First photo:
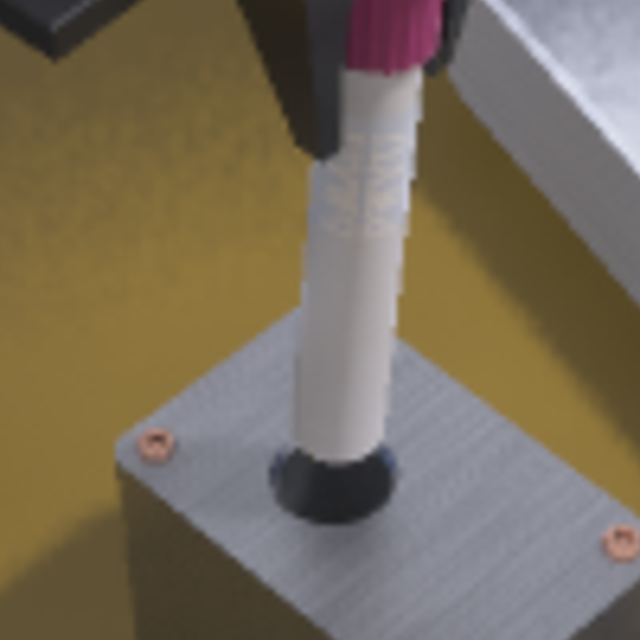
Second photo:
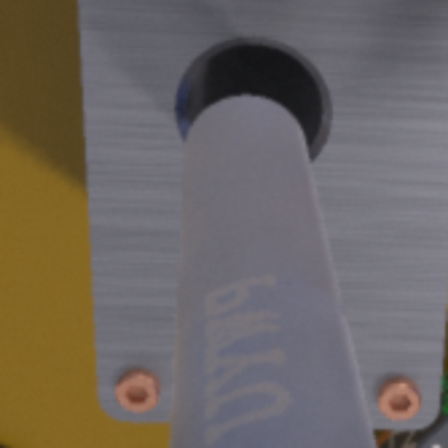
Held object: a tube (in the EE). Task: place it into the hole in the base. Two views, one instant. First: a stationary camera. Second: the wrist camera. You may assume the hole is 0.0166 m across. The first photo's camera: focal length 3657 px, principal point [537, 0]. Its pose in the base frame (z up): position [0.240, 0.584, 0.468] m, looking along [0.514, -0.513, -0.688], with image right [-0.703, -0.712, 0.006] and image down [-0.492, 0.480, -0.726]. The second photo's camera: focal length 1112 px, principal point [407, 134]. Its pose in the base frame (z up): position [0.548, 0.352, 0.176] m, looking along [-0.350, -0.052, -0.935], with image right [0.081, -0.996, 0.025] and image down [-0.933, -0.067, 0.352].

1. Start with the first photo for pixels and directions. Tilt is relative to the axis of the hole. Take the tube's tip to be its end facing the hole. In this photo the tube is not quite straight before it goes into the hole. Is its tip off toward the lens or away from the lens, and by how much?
Toward the lens, 5.6°
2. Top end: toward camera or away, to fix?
toward
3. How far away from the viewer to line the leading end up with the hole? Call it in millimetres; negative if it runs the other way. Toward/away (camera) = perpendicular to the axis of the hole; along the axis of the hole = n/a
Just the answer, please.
0.6
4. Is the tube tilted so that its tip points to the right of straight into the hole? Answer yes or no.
no
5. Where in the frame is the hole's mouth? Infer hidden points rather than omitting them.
[334, 474]
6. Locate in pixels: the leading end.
[336, 433]
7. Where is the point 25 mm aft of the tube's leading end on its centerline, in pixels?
[348, 305]
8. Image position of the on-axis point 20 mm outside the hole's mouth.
[329, 385]
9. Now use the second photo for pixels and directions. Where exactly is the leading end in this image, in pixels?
[245, 149]
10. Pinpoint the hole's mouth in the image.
[253, 112]
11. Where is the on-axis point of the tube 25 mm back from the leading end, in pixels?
[254, 248]
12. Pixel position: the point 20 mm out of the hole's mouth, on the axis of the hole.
[233, 176]
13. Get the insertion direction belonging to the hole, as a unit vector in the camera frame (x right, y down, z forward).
[-0.03, -0.35, 0.94]
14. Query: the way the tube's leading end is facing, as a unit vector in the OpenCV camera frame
[-0.17, -0.35, 0.92]
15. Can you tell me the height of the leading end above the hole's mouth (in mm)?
10.0
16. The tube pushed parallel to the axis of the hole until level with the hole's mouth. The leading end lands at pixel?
[254, 119]
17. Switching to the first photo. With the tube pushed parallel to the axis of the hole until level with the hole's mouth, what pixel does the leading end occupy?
[338, 477]
